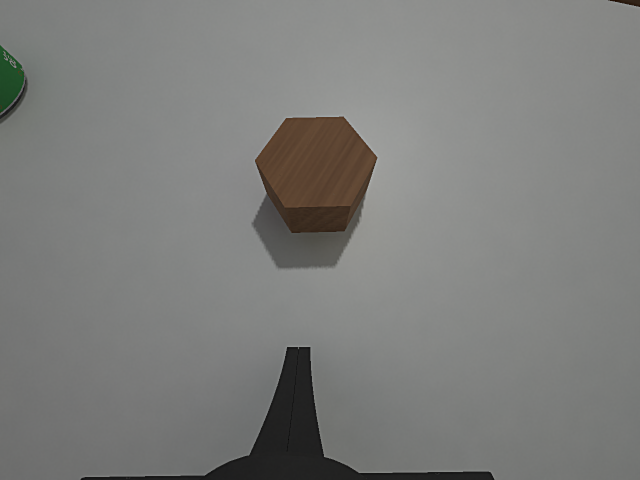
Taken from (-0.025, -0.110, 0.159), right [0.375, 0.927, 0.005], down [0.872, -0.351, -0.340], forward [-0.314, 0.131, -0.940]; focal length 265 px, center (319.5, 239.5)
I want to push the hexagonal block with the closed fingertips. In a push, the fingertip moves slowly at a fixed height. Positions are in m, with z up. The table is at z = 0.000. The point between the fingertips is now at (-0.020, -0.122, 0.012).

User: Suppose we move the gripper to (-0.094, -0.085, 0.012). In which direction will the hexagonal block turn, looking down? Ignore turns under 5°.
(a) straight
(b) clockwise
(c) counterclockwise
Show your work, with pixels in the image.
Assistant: The push goes from (299, 355) to (313, 209).
In the image, it goes mostly up.
The center of mass is at (316, 177). Projected to the push's height, it's at (316, 182).
The push's line passes through the center of mass.
Pushing up, through the center of mass, slides it with almost no turn.
Answer: a
